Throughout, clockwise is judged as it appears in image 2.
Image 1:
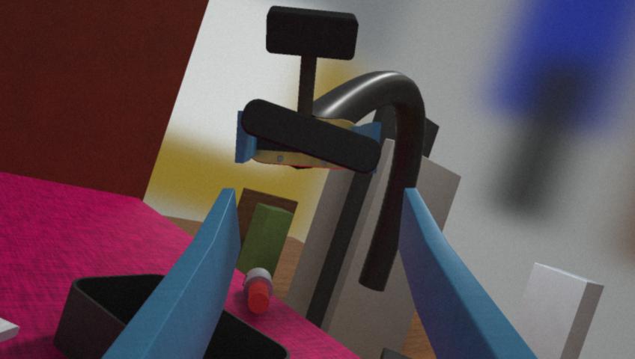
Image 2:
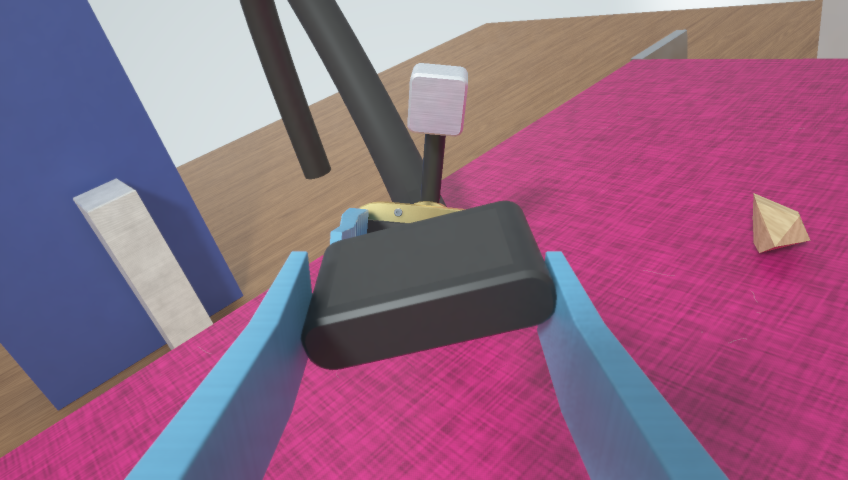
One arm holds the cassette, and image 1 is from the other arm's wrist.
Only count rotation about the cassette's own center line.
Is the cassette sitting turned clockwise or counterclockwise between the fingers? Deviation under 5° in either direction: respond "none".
Counterclockwise
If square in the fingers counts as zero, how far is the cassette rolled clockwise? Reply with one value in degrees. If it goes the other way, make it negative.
-15
